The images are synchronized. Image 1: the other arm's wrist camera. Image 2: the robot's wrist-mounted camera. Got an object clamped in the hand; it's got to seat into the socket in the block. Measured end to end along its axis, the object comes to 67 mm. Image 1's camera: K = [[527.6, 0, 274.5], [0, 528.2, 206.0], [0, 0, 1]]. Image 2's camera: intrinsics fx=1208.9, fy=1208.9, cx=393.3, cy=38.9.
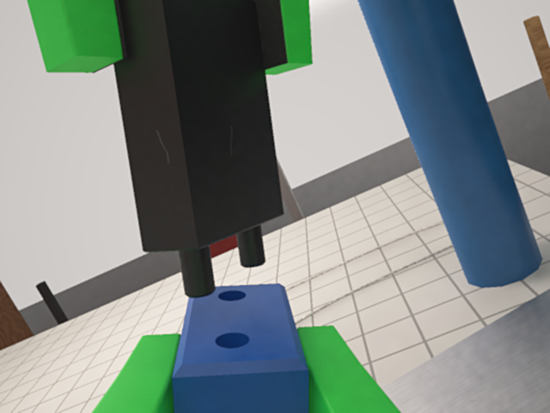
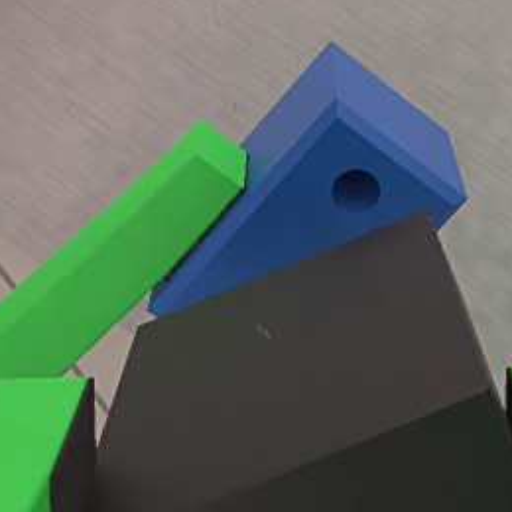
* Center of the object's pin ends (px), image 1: (229,278)
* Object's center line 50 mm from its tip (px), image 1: (199,64)
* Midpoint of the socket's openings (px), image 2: (302,250)

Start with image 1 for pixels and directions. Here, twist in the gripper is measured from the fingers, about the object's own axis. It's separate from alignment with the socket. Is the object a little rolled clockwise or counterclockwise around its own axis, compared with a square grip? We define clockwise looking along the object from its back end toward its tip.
Counterclockwise

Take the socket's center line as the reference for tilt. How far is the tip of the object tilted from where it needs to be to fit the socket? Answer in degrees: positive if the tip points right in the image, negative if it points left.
+6°

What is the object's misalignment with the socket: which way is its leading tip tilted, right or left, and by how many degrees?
Right, 6 degrees

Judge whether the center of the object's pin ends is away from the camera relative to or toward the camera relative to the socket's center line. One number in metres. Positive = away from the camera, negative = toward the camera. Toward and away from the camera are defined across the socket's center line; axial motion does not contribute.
0.0000
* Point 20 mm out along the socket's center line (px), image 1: (229,235)
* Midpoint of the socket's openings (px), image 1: (232,315)
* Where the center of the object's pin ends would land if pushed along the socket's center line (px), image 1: (230,315)

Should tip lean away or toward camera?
away
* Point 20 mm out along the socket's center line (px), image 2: (302,320)
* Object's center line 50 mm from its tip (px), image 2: (302,446)

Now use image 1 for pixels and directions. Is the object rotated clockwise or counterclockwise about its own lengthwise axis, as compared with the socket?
Clockwise
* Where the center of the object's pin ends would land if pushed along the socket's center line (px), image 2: (301,249)
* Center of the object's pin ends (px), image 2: (301,280)
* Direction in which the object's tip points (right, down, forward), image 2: [-0.08, -0.16, 0.98]

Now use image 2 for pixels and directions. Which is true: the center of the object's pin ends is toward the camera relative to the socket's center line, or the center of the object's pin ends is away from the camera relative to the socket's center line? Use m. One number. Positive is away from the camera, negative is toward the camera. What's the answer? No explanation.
-0.0002
